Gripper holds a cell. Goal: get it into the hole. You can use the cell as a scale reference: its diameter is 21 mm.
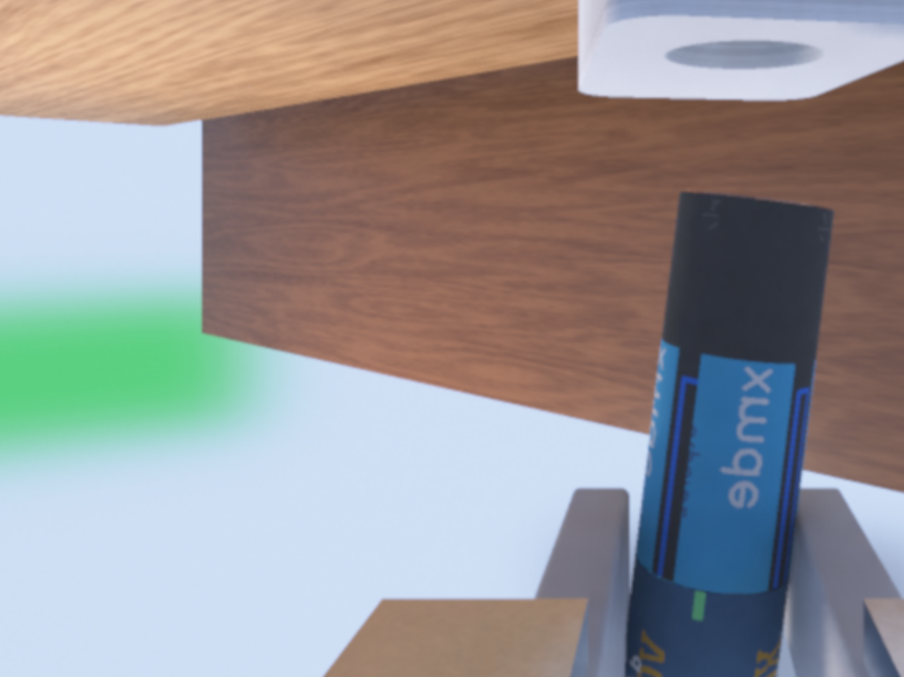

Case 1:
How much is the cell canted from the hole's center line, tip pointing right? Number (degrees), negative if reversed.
+7
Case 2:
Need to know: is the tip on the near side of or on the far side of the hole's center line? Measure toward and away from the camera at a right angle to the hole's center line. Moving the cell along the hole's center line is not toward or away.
near side
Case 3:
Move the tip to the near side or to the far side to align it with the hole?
far side
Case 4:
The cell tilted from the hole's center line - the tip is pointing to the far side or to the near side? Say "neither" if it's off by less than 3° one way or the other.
neither
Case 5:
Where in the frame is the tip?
(756, 199)
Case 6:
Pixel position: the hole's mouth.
(744, 56)
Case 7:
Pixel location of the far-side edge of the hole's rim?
(745, 69)
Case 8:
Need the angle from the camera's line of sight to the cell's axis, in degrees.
88°
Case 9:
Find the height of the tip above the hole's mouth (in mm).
20 mm
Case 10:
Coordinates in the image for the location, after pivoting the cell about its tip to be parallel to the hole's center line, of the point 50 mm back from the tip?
(756, 567)
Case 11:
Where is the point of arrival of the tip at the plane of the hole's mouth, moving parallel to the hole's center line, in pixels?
(756, 50)
